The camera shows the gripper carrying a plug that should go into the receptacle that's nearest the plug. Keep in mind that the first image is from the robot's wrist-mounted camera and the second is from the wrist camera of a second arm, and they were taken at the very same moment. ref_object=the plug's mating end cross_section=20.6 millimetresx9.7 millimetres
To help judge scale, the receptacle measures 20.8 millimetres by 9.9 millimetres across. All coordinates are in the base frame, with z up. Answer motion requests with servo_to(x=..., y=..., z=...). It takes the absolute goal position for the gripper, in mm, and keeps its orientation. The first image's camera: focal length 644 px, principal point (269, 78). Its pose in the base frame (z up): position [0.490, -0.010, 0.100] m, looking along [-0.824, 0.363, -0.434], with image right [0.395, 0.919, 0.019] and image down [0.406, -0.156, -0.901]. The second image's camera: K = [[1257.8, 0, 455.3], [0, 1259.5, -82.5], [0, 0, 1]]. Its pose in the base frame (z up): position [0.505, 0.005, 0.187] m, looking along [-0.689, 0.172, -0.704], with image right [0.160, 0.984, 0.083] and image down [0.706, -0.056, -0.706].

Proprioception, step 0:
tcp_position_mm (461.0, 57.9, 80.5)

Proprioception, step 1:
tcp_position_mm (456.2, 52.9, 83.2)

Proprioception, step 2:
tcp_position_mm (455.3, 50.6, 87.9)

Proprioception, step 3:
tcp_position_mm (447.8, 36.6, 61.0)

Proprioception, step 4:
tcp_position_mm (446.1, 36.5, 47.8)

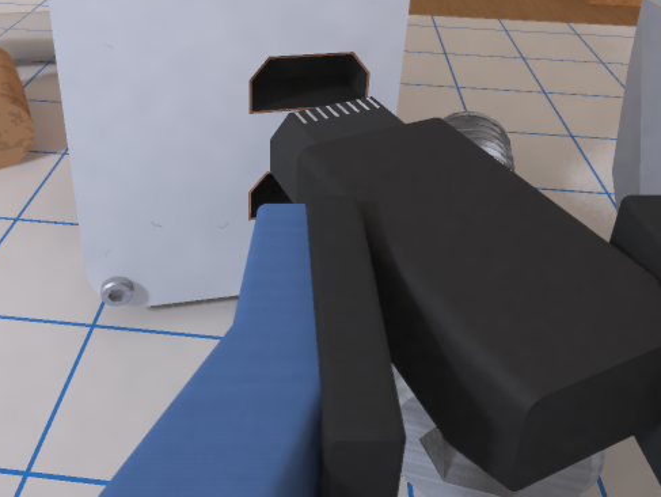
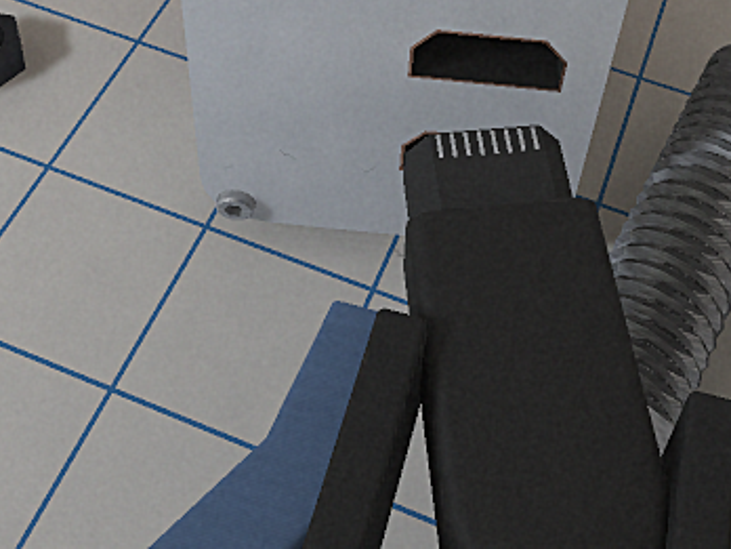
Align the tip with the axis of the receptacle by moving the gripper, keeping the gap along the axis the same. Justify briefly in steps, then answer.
Now at (446.1, 36.5, 47.8)
Move by (0.0, 0.1, 2.0)
x: 446.1 + 0.0 = 446.1
y: 36.5 + 0.1 = 36.6
z: 47.8 + 2.0 = 49.8
Final answer: servo_to(x=446.1, y=36.6, z=49.8)
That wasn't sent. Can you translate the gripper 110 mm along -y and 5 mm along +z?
servo_to(x=446.1, y=-73.5, z=52.8)
